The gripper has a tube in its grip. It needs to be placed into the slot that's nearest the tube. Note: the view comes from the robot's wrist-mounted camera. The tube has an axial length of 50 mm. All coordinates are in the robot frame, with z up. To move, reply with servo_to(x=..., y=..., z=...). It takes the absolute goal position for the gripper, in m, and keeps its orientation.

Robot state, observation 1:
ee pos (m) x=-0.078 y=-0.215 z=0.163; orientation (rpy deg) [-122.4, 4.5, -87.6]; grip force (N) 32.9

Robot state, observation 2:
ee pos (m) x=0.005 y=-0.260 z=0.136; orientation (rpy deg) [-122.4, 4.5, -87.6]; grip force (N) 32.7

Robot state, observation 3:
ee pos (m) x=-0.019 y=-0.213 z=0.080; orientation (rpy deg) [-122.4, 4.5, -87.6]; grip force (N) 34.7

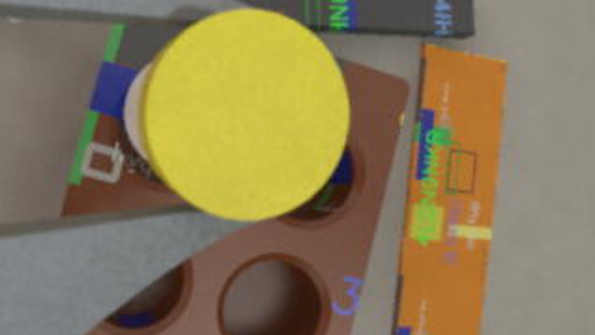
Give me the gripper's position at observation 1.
x=-0.078 y=-0.215 z=0.163
